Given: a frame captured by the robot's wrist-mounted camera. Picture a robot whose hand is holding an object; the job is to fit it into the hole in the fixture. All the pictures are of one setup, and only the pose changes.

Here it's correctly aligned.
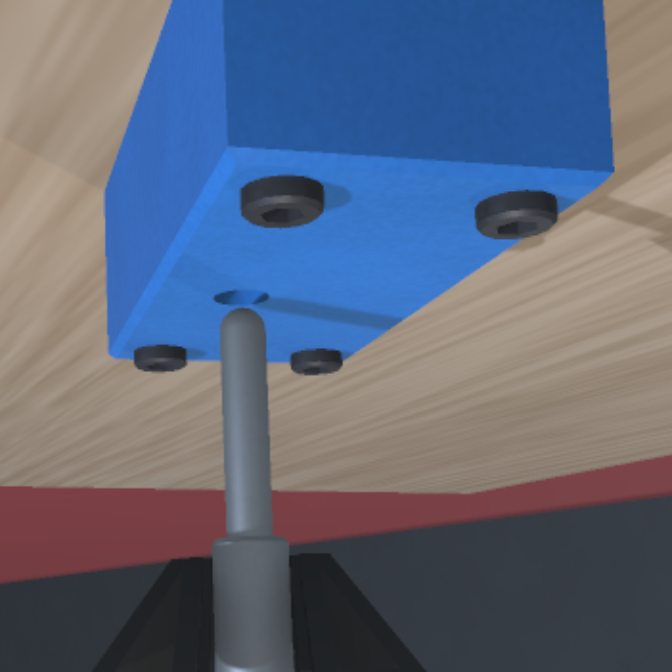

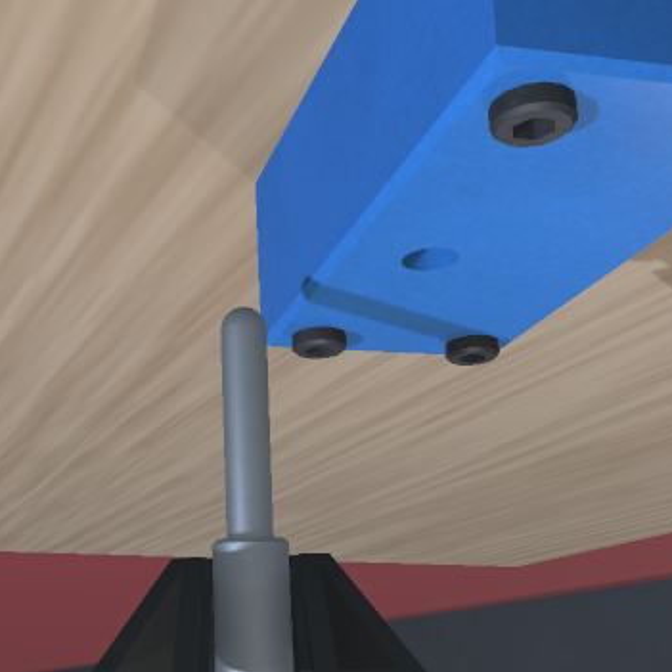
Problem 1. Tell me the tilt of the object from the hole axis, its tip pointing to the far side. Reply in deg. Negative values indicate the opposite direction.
-6
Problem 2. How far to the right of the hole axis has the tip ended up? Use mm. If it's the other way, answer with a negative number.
-19
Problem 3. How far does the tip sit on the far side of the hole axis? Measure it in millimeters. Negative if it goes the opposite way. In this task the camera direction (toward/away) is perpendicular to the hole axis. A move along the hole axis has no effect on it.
0
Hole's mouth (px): (430, 259)
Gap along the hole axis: 4 mm

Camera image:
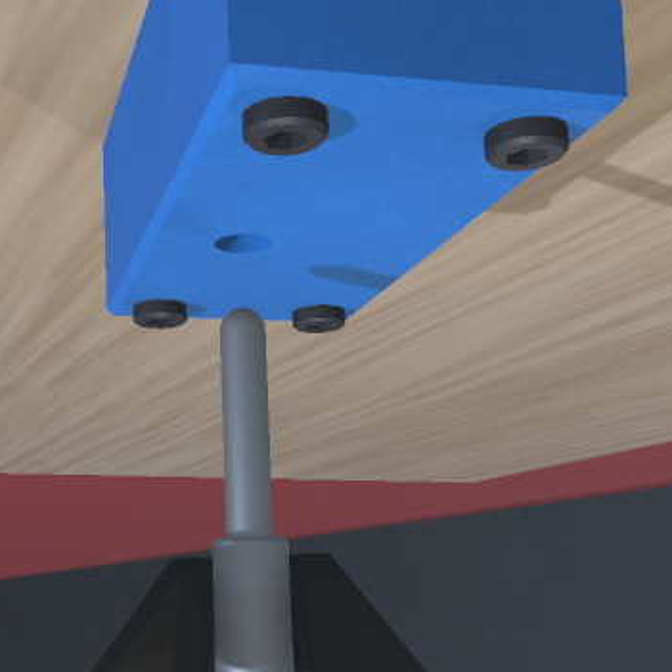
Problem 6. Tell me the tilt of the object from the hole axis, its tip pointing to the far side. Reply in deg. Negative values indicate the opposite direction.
0
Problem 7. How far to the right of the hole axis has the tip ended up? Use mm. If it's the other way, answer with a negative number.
0
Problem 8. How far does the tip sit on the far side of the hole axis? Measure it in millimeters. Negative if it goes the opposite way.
3
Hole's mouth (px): (242, 243)
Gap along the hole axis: 6 mm

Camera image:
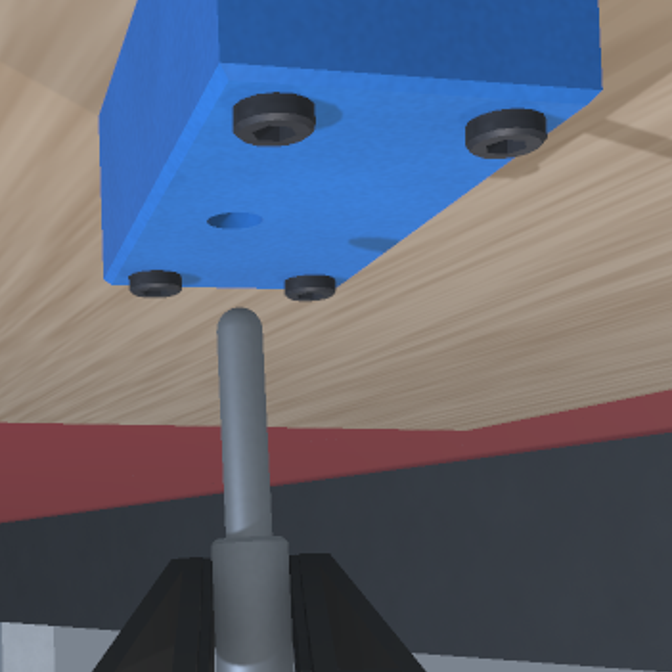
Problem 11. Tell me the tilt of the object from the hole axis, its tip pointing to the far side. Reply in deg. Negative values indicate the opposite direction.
2
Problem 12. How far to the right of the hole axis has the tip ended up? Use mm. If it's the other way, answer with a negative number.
0
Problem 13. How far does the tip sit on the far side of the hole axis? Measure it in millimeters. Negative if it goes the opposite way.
-1
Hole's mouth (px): (235, 220)
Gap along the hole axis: 9 mm

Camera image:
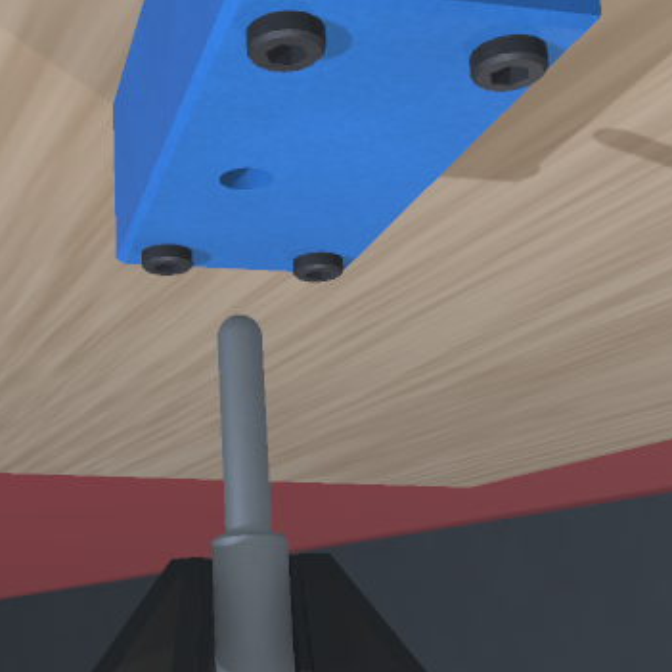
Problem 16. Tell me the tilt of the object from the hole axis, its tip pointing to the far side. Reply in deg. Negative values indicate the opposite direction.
5
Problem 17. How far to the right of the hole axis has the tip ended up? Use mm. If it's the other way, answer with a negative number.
-1
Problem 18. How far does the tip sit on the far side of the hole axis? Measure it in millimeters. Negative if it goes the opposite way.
0
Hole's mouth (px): (246, 179)
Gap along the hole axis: 15 mm
